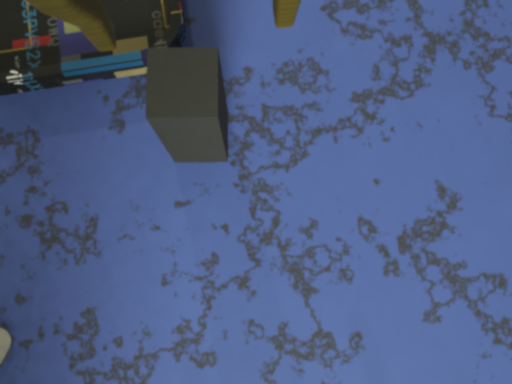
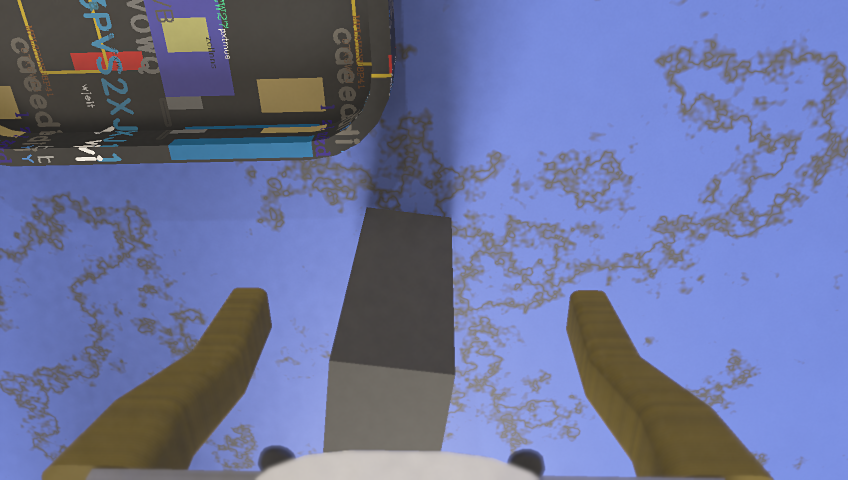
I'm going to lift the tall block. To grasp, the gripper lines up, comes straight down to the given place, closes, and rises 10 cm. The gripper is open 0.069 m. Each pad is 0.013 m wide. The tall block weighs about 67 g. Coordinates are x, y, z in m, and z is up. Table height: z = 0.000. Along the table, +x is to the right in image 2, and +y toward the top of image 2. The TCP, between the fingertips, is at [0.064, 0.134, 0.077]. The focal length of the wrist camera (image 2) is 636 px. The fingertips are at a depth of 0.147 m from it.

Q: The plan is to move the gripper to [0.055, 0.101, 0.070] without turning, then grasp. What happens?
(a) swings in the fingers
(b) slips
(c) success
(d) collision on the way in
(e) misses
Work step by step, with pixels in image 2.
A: Open fingertips: [257, 397] and [515, 401]
Their height above the table: 0.070 m
Way in: clear.
The fingers overlap it by 0.013 m from their tips.
Width at the pads: 0.030 m
Once gripped, the pads press on it about 5° from head-on.
Weight: about 67 g
Center of mass: [397, 317], 0.007 m horizontally from the middle of where it's gripped
The pads can hold that.
Answer: c

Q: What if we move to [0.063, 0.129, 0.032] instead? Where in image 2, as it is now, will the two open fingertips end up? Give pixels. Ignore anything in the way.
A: [305, 239] and [538, 240]

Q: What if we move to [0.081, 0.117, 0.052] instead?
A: [357, 312] and [606, 314]

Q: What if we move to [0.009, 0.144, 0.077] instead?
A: [26, 272] and [327, 274]

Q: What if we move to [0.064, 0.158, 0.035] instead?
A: [296, 151] and [550, 151]
